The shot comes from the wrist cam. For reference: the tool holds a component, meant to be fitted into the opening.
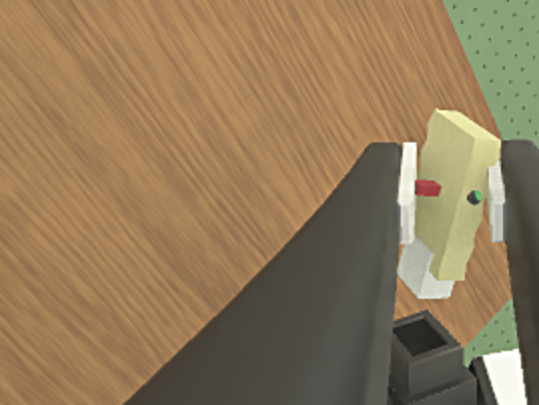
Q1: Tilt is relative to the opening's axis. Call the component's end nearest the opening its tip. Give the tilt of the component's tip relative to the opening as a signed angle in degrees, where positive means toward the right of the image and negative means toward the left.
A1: -16.1°

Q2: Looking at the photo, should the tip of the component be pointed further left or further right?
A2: It should be pointed further right.

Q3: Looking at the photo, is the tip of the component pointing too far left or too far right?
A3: It's pointing too far left.

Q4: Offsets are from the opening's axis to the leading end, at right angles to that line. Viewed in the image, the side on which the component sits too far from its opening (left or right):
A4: Right

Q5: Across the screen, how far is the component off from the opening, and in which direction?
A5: 1.0 mm to the right

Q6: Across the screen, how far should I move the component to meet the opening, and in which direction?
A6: 1.0 mm to the left

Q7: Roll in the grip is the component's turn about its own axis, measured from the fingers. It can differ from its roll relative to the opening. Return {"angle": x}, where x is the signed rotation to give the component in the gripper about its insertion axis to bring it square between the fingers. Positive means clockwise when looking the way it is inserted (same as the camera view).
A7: {"angle": 29.7}

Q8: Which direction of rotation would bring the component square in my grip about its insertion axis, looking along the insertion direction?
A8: Clockwise

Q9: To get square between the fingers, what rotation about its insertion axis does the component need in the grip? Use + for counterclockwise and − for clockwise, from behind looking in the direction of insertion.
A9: -29.7°

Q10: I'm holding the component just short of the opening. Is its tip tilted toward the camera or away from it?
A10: Toward the camera.

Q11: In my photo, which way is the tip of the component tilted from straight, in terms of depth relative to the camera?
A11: Toward the camera

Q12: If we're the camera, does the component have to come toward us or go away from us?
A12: away from us

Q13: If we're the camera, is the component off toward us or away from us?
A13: toward us
